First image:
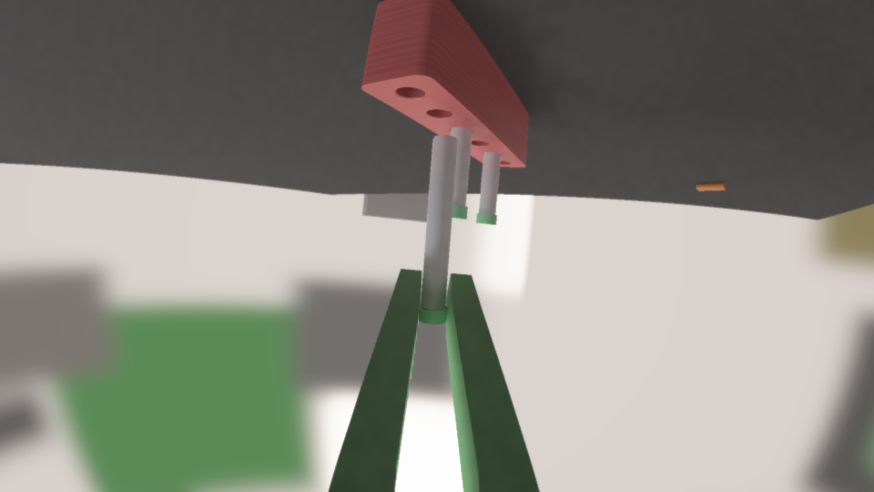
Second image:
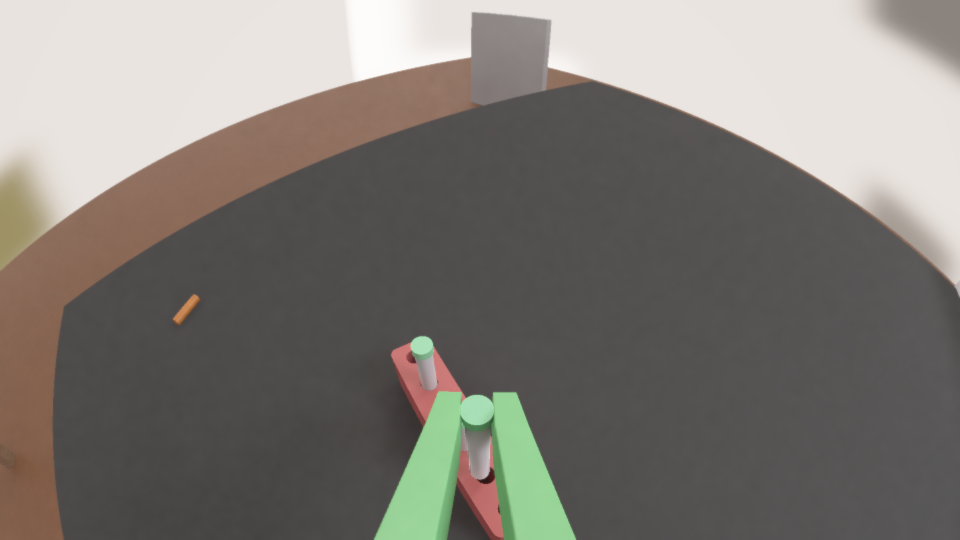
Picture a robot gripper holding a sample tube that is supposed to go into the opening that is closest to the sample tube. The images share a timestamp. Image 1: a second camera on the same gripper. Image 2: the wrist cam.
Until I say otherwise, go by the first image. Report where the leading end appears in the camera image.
x=445, y=137
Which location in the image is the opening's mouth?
x=439, y=114
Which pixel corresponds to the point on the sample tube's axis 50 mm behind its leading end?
x=435, y=274
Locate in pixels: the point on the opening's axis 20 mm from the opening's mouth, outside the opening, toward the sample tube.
x=434, y=165
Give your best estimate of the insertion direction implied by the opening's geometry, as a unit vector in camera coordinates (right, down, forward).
[0.10, -0.99, -0.05]
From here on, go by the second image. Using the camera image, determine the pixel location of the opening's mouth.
x=485, y=475
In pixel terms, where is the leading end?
x=479, y=471
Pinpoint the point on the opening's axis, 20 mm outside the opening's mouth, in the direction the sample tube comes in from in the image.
x=486, y=463
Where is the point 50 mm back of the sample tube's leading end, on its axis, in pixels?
x=477, y=431
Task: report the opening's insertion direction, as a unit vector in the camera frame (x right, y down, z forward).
[-0.01, 0.73, 0.69]
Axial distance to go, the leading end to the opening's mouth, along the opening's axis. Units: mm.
9 mm
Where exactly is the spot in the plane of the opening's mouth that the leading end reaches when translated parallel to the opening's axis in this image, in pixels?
x=479, y=475
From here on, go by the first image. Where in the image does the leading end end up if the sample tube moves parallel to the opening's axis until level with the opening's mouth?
x=447, y=114
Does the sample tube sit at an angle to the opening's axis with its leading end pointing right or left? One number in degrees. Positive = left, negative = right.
1
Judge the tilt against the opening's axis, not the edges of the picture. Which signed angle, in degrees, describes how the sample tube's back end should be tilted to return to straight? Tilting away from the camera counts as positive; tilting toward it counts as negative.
-2°
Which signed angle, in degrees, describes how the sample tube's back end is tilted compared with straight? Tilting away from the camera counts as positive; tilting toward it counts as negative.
+2°
